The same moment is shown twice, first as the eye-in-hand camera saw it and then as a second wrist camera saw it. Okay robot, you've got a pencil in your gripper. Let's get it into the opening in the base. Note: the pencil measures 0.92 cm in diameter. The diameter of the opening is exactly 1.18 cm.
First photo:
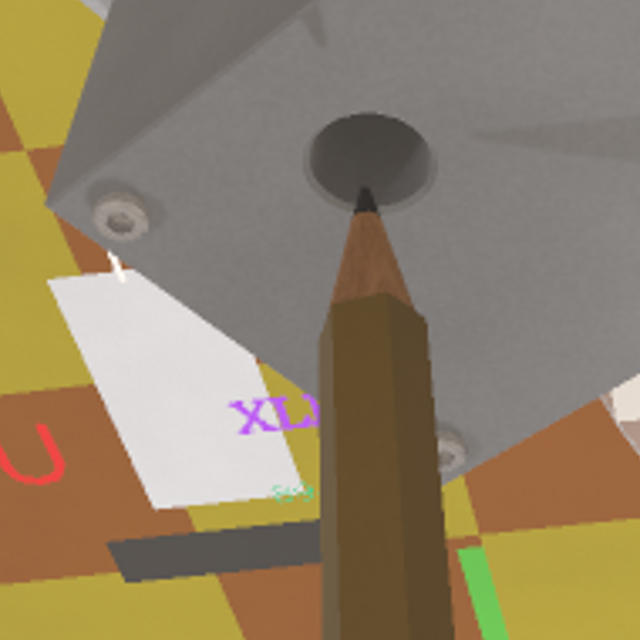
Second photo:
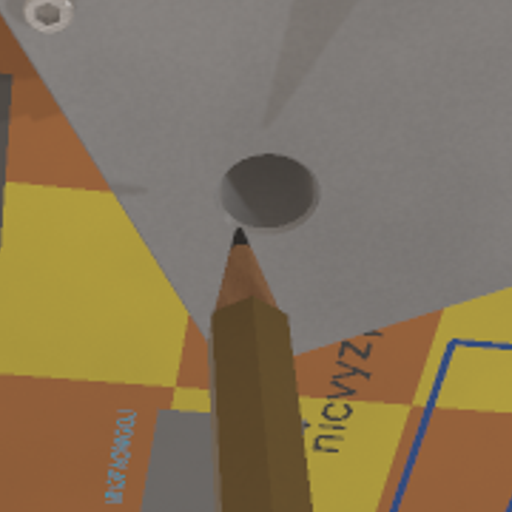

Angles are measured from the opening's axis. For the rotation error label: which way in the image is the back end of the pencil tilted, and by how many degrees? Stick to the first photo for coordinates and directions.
Right, 6°

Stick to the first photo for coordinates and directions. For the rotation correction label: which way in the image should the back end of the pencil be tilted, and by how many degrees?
Left, 6°

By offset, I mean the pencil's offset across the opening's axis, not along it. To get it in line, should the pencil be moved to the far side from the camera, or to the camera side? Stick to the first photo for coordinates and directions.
To the far side from the camera, 4 mm.

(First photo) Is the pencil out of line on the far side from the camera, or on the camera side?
On the camera side, 4 mm.
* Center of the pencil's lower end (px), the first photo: (364, 190)
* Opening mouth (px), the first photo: (370, 165)
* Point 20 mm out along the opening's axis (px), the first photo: (356, 317)
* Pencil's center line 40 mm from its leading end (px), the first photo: (384, 570)
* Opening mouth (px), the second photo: (267, 195)
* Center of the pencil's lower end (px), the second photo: (239, 231)
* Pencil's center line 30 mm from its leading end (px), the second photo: (255, 420)
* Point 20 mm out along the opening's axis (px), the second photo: (273, 314)
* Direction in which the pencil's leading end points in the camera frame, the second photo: [-0.11, -0.48, 0.87]
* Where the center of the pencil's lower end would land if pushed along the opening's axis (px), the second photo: (238, 186)
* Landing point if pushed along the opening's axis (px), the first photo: (370, 134)
